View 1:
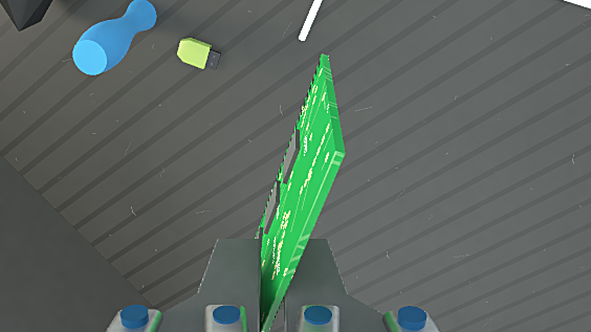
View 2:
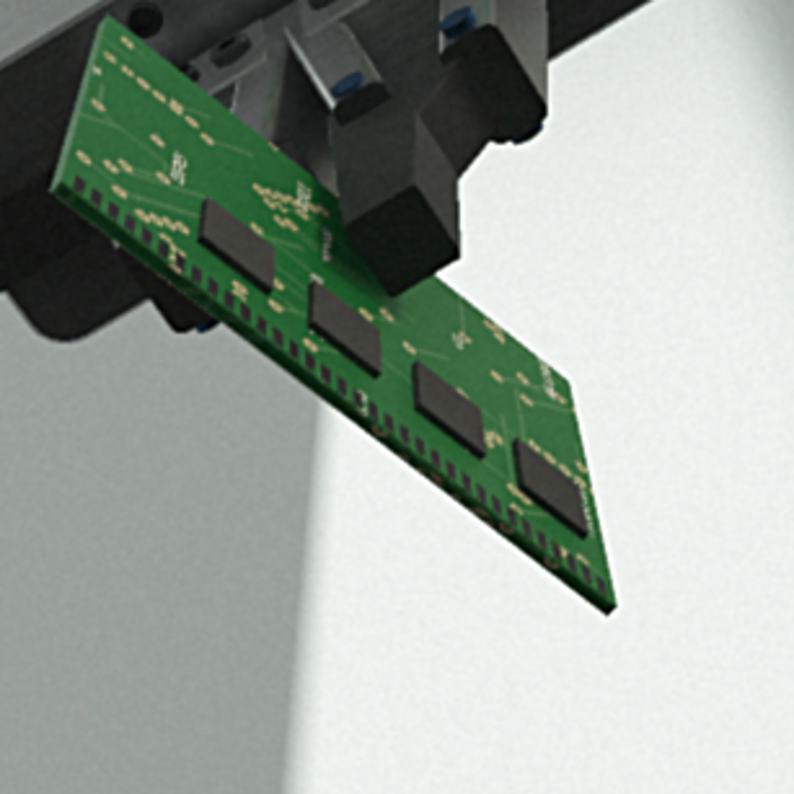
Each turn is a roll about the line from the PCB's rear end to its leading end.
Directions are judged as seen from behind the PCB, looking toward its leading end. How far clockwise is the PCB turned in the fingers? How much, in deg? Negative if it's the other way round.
18
